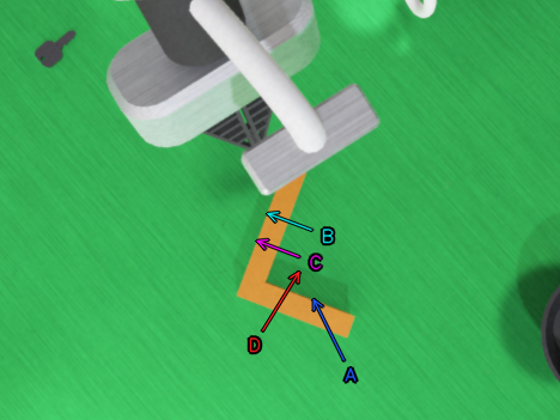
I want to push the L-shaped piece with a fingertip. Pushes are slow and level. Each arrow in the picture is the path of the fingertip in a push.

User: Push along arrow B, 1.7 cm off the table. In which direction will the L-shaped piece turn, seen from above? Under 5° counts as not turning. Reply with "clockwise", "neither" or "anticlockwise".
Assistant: anticlockwise
